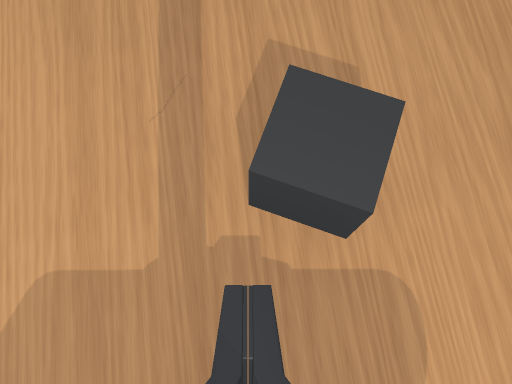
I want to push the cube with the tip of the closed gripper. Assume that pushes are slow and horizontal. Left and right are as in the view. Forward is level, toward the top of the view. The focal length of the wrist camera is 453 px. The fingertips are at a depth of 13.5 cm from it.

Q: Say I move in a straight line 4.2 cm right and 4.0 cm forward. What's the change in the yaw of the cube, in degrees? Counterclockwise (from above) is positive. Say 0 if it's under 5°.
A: 48

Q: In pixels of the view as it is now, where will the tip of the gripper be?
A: (378, 182)

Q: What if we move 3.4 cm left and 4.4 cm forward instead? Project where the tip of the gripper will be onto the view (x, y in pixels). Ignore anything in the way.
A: (145, 166)

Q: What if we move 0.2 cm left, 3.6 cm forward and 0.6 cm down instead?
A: (242, 196)
